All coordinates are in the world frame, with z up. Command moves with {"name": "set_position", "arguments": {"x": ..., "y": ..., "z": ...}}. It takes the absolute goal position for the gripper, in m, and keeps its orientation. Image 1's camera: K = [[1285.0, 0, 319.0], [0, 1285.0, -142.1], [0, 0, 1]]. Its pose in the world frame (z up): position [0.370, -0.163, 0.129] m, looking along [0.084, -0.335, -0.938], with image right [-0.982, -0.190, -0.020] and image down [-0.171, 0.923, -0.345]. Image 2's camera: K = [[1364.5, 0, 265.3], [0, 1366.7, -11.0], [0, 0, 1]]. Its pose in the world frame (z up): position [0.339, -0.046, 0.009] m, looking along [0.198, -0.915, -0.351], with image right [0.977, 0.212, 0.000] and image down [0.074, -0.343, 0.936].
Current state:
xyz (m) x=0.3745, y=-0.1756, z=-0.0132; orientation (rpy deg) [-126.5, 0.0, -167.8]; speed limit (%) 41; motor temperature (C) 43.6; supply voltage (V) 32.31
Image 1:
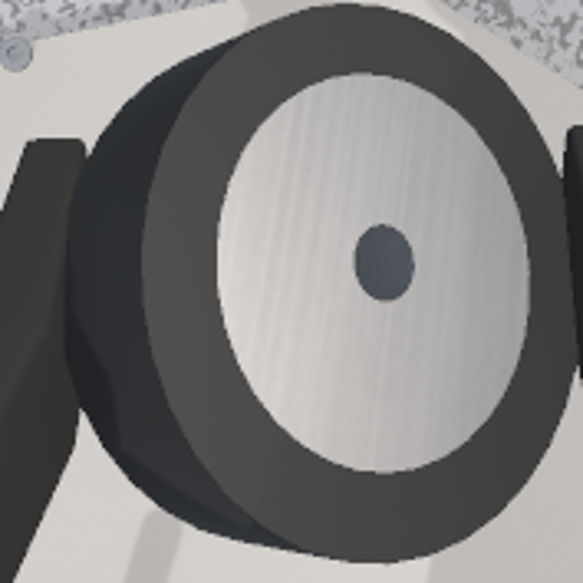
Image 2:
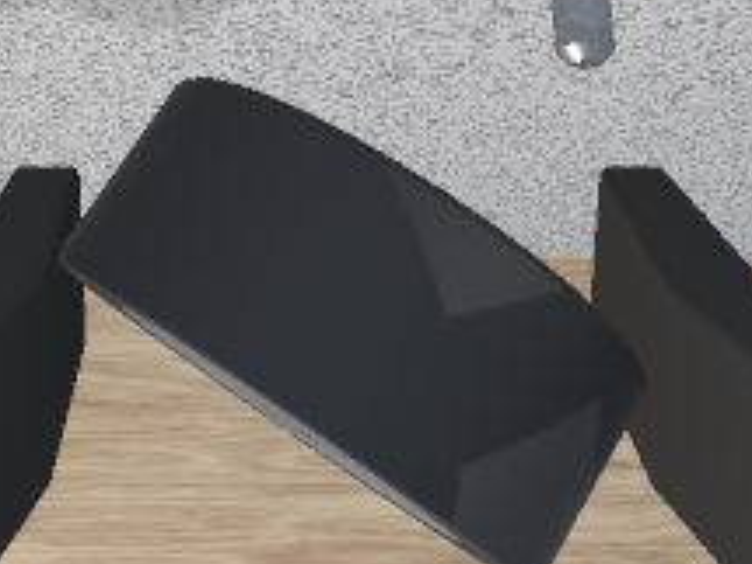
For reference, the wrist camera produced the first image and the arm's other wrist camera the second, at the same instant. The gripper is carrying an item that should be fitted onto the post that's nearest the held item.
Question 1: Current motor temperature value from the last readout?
43.6 C
